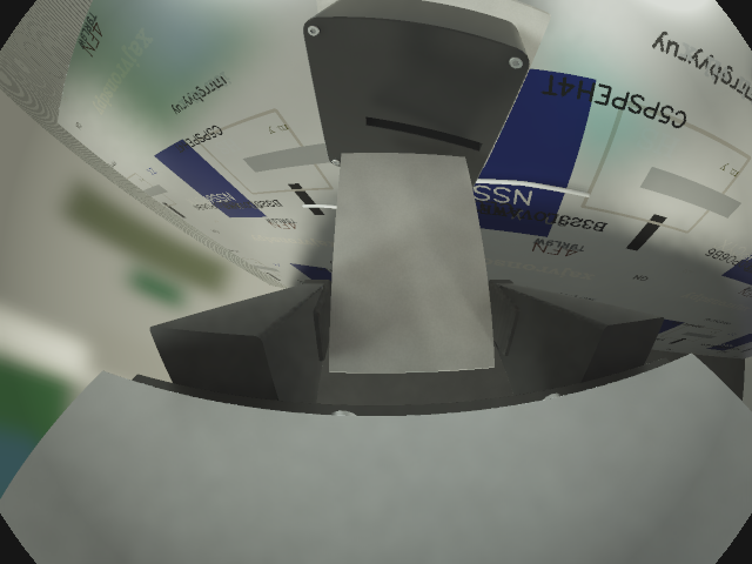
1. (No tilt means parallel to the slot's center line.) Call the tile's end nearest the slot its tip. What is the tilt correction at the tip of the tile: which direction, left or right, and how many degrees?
Right, 15°

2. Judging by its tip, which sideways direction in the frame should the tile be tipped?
Right

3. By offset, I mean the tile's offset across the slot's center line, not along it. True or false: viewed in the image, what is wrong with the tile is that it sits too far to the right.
False

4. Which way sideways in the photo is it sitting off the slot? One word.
left

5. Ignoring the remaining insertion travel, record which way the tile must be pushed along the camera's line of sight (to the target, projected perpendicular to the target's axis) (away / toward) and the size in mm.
Toward, 3.6 mm
